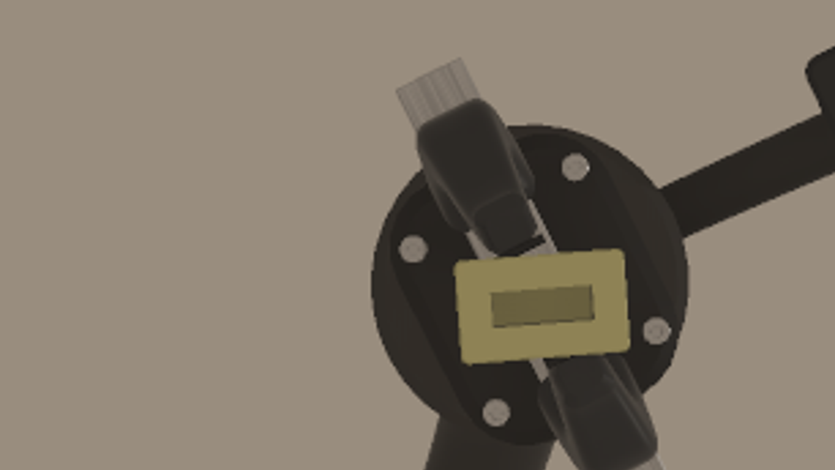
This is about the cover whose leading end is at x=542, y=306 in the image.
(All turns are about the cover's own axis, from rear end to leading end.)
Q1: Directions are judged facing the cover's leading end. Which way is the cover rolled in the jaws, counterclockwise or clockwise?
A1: Clockwise
